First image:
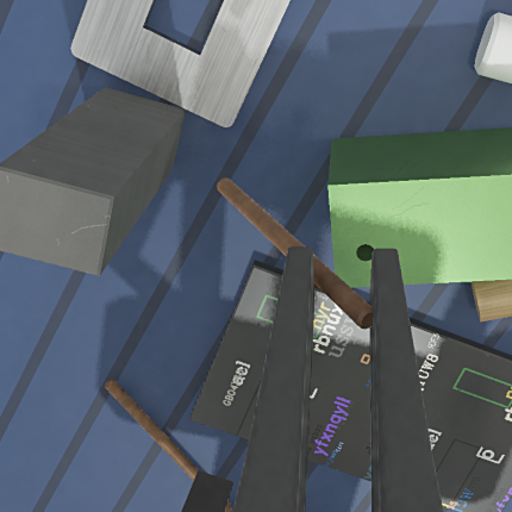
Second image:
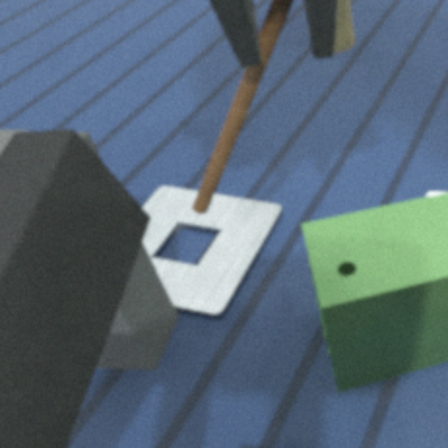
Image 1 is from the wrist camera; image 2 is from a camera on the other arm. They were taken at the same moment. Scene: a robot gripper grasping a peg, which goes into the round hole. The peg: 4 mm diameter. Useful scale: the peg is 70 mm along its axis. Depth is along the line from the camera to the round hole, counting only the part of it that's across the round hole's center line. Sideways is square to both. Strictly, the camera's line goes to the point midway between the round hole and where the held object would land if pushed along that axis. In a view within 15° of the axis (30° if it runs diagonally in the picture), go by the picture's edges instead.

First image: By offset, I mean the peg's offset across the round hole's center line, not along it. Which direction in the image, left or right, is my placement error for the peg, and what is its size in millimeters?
Left, 39 mm

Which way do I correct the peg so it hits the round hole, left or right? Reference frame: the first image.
right

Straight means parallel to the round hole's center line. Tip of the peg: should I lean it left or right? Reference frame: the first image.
Right.

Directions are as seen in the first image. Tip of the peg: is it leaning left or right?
Left.

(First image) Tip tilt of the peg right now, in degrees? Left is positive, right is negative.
+29°

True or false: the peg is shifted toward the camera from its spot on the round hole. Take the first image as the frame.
True

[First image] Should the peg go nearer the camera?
No
